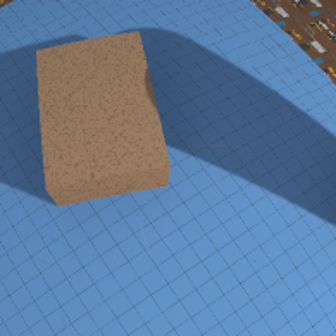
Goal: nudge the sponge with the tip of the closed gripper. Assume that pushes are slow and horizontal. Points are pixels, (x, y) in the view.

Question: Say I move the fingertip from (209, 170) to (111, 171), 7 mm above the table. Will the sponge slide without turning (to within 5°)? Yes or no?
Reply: No
